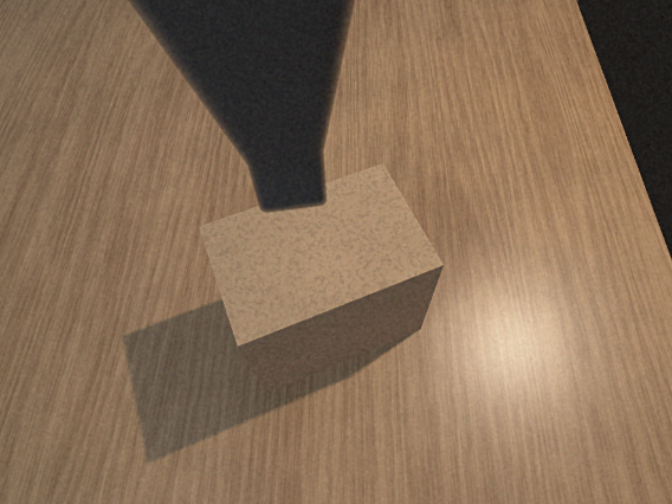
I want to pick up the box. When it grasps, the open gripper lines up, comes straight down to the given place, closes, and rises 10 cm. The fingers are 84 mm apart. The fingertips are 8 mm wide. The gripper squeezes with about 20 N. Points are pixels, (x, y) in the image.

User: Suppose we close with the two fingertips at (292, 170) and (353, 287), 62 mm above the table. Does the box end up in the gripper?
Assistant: No.
